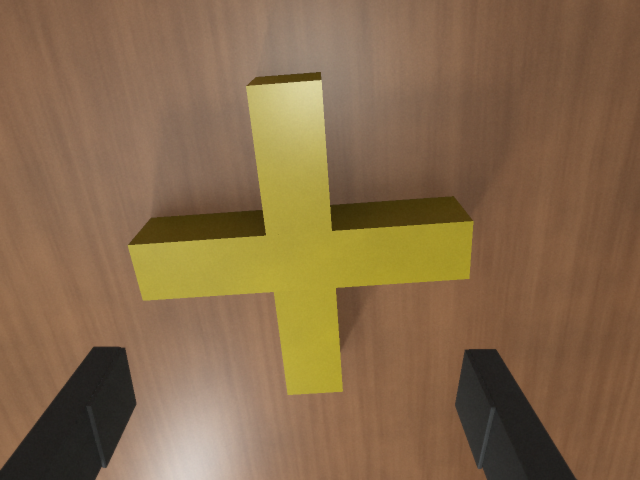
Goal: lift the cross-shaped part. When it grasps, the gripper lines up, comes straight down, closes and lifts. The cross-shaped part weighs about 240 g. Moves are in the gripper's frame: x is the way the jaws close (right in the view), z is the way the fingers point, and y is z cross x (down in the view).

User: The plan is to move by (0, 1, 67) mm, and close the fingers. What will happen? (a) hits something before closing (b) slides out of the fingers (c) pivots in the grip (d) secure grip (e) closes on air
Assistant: e
